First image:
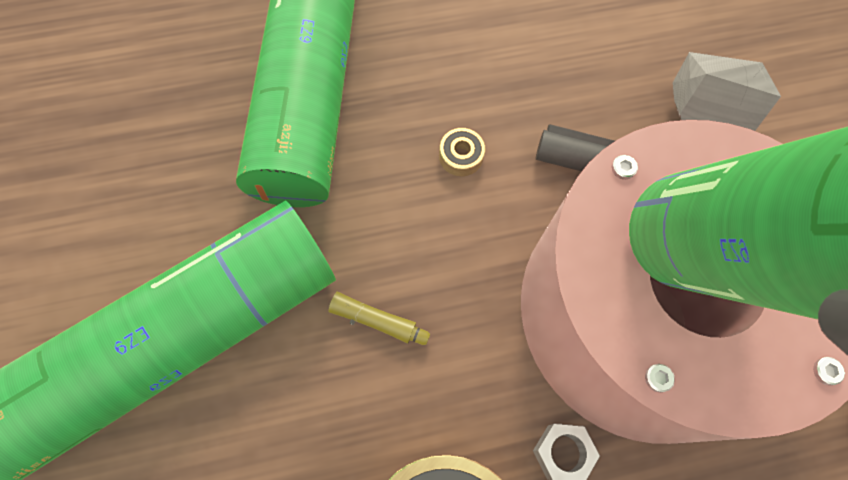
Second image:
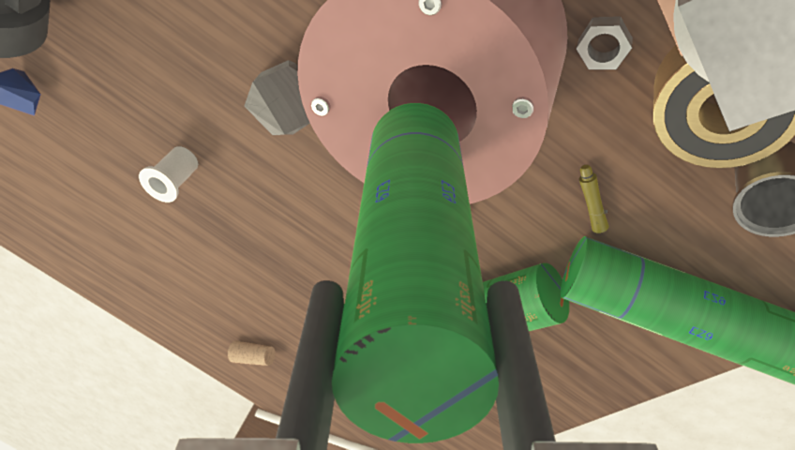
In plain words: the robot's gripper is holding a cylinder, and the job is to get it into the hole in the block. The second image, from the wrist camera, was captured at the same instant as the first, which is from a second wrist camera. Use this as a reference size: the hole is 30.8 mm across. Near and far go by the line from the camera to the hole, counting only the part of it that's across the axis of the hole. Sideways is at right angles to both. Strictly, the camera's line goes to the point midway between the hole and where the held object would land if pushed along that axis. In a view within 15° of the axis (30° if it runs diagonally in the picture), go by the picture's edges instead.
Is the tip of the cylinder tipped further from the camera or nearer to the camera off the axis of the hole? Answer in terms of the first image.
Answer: further
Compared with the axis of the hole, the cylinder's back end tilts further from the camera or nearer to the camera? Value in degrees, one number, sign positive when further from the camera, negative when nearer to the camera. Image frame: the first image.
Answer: -14
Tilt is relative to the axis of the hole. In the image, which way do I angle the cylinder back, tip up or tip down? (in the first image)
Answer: Tip down
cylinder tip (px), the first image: [687, 230]
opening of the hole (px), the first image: [708, 278]
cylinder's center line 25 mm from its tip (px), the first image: [733, 229]
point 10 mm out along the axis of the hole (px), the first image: [727, 267]
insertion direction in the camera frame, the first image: [-0.03, 0.34, 0.94]
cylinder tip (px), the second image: [415, 145]
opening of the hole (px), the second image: [431, 107]
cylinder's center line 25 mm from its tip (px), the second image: [415, 178]
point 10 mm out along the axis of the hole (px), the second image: [422, 123]
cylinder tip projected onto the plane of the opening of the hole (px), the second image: [419, 136]
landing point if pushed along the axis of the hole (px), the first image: [679, 237]
